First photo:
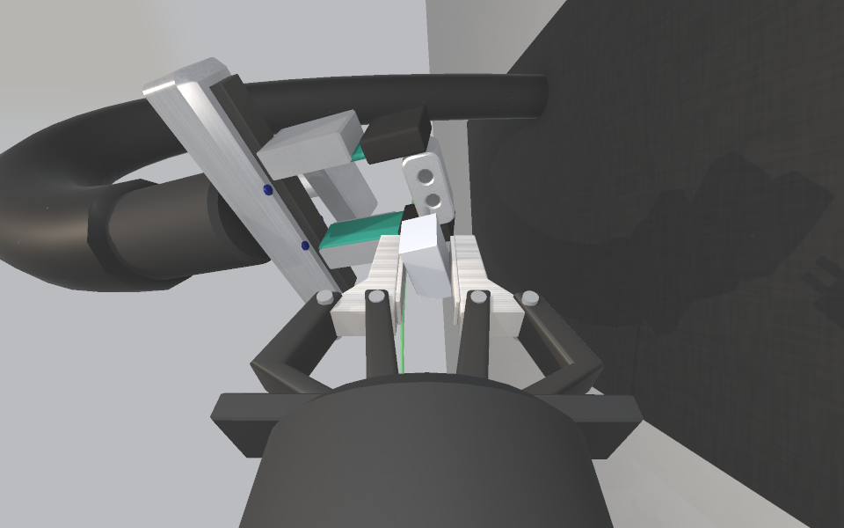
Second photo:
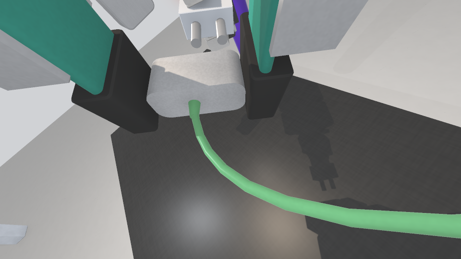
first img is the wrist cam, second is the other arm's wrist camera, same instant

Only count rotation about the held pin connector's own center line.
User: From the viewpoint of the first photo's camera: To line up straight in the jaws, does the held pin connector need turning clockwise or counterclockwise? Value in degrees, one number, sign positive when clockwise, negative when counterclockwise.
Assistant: 16

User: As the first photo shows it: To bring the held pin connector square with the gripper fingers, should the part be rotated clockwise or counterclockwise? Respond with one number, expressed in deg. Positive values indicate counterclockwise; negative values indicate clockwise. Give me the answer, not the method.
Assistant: -16
